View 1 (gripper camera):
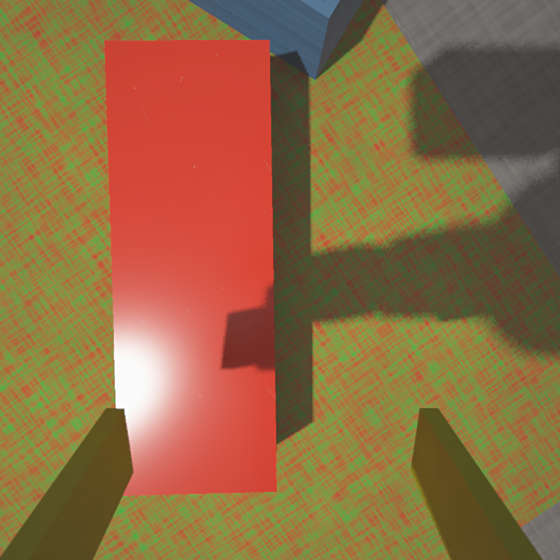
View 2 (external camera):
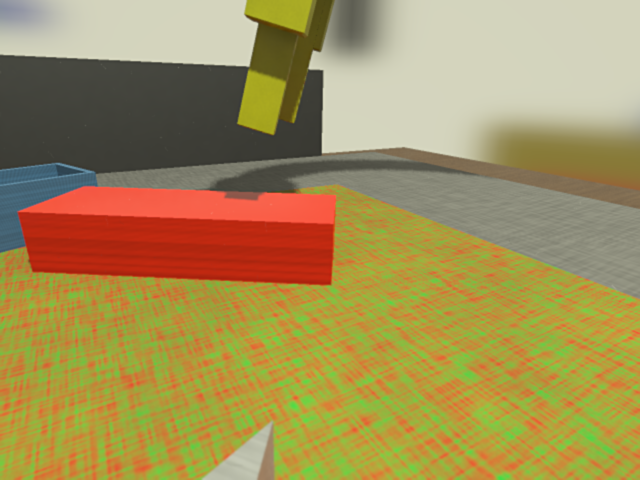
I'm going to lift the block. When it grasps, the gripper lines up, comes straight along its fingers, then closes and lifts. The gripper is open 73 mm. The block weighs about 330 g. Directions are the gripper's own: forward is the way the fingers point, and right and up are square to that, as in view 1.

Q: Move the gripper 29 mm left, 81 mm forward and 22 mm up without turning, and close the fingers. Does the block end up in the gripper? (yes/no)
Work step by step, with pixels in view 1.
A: Open fingertips: [129, 271] and [290, 272]
Their height above the table: 8 mm
Way in: clear.
The fingers overlap it by 32 mm from their tips.
Width at the pads: 60 mm
Once gripped, the pads press on it head-on.
Weight: about 330 g
Center of mass: [202, 271]
The pads can hold that.
Answer: yes

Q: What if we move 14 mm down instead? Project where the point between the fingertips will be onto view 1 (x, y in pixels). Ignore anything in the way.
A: [272, 484]

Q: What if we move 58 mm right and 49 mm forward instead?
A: [420, 348]
